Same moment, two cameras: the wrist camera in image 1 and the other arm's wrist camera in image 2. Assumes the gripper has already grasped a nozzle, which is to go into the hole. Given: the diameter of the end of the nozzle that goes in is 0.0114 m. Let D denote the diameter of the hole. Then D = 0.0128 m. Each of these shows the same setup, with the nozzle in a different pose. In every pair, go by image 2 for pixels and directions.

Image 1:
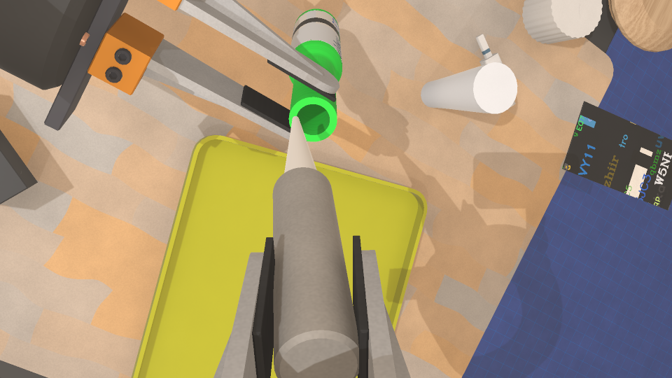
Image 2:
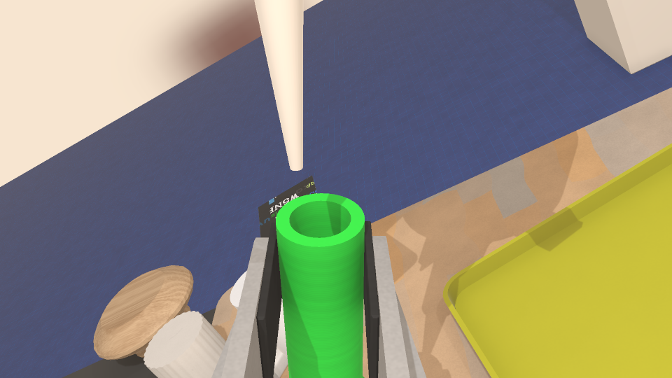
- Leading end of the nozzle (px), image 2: (296, 167)
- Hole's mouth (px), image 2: (320, 218)

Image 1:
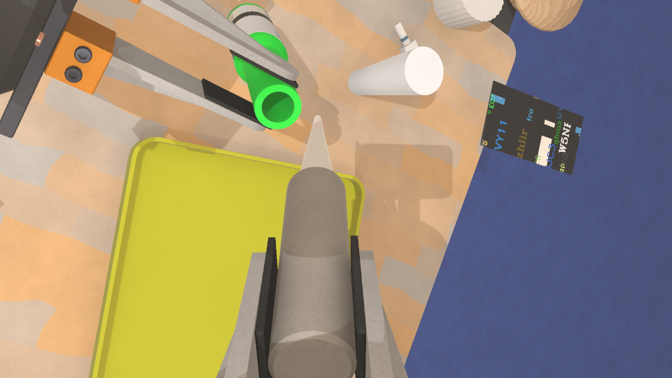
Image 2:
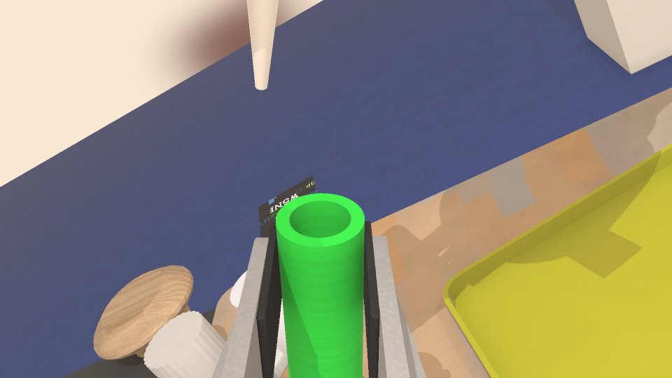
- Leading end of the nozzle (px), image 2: (261, 86)
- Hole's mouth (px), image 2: (320, 218)
